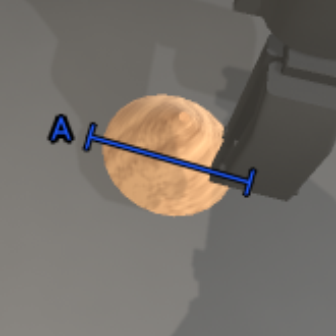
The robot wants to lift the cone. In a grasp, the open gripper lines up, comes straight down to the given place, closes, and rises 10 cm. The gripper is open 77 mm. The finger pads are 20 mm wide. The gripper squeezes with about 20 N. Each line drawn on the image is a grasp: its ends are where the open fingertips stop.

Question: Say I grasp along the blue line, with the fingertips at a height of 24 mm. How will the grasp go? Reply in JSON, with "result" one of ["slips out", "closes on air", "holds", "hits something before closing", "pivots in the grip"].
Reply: {"result": "slips out"}
